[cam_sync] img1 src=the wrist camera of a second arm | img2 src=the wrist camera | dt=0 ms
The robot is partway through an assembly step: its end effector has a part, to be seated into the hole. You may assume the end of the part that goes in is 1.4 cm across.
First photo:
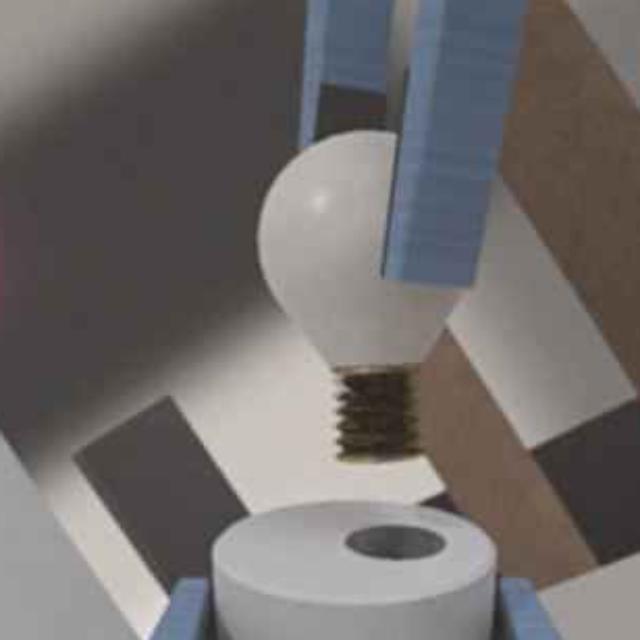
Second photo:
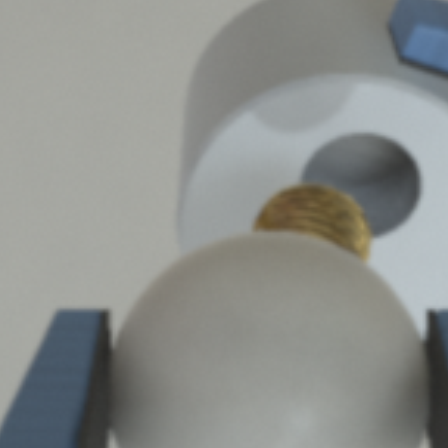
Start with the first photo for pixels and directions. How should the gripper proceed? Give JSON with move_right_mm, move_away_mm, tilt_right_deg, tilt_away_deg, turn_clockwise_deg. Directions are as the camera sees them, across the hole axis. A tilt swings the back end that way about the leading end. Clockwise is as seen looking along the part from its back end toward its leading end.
{"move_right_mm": 2.5, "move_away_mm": -5.7, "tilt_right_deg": 4, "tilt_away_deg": -9, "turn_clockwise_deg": 0}
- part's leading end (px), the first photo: (380, 458)
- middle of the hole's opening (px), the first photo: (395, 542)
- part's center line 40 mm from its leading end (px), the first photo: (365, 189)
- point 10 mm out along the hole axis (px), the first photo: (397, 476)
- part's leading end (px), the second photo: (313, 232)
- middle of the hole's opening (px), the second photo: (360, 187)
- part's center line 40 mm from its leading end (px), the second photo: (256, 436)
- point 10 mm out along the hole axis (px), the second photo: (366, 228)
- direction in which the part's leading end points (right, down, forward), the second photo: [0.17, -0.49, 0.85]
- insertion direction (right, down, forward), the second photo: [0.00, -0.50, 0.86]
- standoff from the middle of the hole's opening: 11.1 mm
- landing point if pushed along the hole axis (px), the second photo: (309, 187)
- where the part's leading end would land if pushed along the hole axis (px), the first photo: (379, 528)
